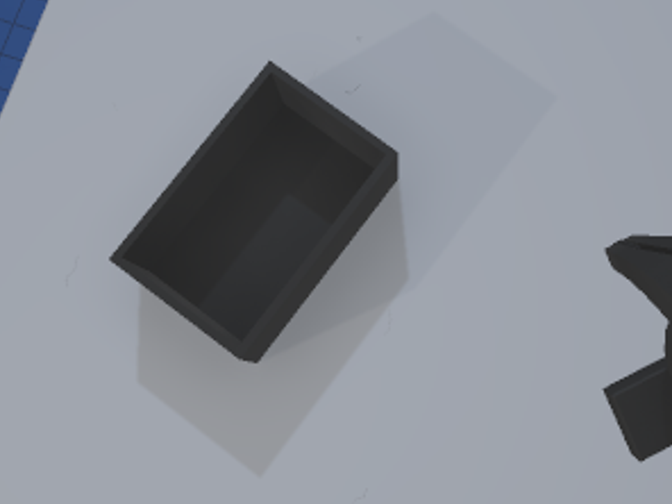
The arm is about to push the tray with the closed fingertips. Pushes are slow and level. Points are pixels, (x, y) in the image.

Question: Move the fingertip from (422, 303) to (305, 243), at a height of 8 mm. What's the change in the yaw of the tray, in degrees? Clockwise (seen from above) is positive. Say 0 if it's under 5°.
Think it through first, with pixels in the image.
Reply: In the image, it goes mostly left.
The center of mass is at (265, 218). Projected to the push's height, it's at (268, 222).
The push's line passes through the center of mass.
Pushing left, through the center of mass, slides it with almost no turn.
Answer: 0
